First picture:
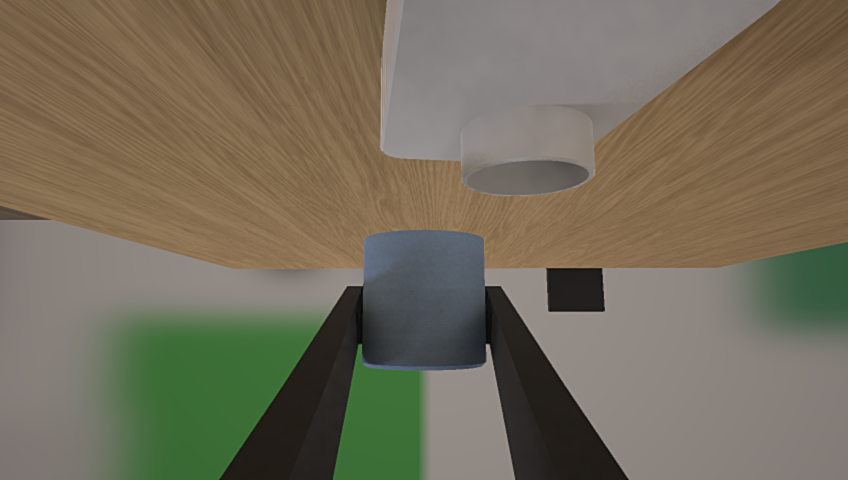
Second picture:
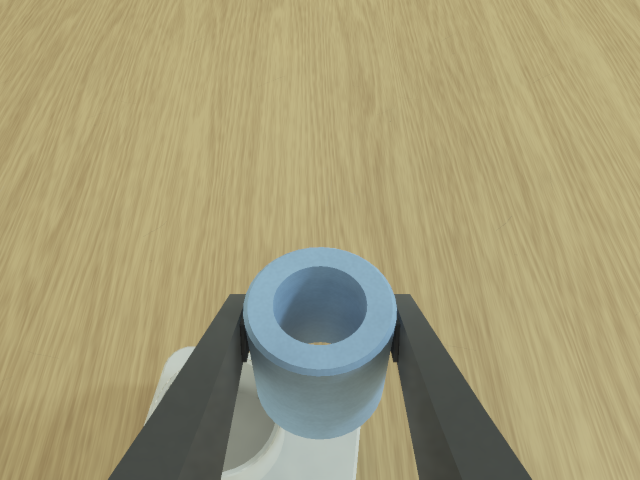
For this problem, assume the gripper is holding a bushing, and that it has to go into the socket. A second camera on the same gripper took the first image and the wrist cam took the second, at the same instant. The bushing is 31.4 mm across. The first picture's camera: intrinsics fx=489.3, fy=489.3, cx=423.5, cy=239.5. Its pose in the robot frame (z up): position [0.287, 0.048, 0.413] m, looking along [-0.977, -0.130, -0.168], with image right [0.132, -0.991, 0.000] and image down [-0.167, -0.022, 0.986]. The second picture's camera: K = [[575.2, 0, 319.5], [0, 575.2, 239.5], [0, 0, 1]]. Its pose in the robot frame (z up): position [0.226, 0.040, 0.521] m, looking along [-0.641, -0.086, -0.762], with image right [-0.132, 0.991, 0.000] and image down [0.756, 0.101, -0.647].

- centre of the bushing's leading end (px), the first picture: (424, 240)
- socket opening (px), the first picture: (526, 179)
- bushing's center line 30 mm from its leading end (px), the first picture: (424, 357)
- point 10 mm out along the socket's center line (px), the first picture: (527, 216)
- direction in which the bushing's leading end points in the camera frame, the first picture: [0.00, -0.99, 0.17]
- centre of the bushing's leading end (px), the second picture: (319, 376)
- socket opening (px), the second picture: (217, 412)
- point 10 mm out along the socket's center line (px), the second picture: (211, 395)
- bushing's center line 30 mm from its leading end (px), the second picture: (319, 308)
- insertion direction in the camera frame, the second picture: [0.00, 0.65, 0.76]
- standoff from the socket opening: 16.1 mm
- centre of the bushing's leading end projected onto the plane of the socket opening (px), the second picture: (319, 404)
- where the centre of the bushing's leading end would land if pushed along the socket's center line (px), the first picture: (424, 182)
